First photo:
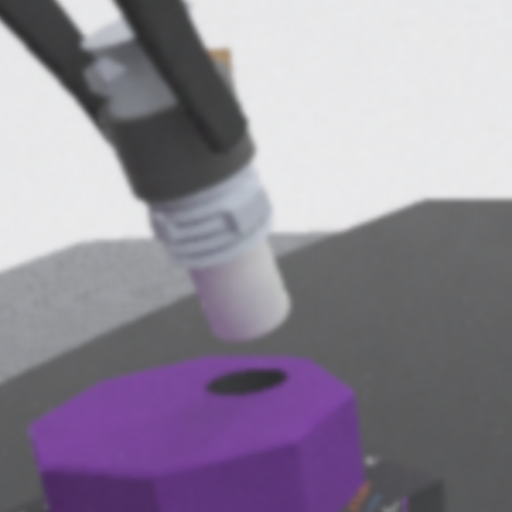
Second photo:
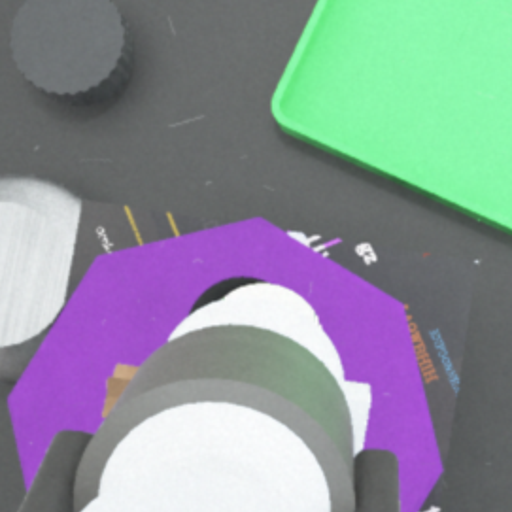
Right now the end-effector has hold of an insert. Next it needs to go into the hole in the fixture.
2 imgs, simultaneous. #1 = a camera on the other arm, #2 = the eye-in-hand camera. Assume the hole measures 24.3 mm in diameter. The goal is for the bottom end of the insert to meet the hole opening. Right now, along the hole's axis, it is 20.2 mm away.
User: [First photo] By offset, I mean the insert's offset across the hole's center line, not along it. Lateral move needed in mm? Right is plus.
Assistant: -3.8 mm
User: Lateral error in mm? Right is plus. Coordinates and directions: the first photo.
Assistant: 3.8 mm
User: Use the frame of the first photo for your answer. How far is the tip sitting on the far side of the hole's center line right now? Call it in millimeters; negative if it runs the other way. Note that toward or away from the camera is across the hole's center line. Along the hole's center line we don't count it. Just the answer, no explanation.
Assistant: -7.1
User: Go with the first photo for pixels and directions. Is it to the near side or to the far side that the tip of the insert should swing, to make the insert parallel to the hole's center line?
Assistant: Near side
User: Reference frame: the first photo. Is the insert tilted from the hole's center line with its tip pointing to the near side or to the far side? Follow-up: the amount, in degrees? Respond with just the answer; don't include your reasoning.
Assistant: 17° to the far side
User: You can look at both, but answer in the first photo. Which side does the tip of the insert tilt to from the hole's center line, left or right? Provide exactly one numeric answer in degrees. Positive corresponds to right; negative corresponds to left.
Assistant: +12
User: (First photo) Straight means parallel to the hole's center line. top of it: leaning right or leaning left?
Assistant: left
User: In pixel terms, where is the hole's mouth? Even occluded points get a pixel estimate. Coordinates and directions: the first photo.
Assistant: [246, 381]
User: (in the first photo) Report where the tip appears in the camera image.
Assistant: [251, 318]
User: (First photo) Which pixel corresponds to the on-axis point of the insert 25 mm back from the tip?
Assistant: [221, 242]
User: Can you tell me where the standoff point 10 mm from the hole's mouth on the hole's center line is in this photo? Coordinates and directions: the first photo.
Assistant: [242, 348]
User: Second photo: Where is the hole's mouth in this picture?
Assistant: [242, 333]
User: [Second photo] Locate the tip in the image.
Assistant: [264, 339]
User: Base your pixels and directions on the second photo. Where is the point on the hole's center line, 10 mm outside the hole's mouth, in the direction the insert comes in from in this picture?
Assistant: [233, 330]
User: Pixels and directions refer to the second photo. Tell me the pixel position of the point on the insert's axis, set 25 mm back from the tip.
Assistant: [251, 383]
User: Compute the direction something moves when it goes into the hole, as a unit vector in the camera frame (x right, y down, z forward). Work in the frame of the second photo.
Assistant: [0.03, 0.06, 1.00]
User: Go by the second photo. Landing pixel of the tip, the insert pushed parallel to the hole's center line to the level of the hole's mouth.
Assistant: [278, 345]
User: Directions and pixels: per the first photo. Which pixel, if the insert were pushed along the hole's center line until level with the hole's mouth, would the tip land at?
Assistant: [261, 387]
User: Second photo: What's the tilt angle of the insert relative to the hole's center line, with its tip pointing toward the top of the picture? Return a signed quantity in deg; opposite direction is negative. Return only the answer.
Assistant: +20
